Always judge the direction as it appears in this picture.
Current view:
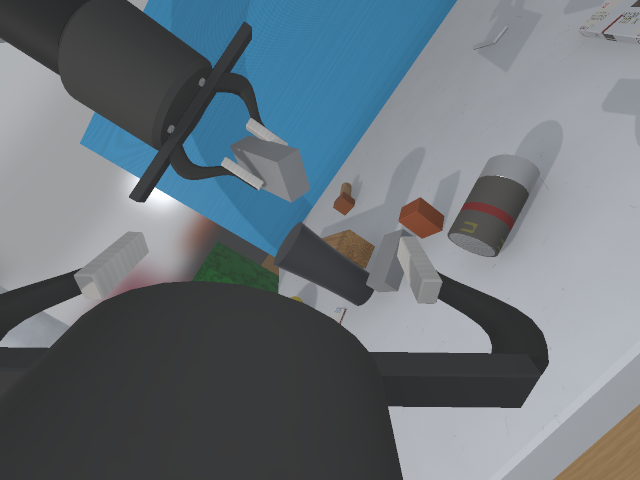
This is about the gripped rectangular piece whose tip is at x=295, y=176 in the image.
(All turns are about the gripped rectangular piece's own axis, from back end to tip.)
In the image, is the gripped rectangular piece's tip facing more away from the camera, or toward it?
Toward
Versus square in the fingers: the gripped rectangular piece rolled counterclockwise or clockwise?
Clockwise
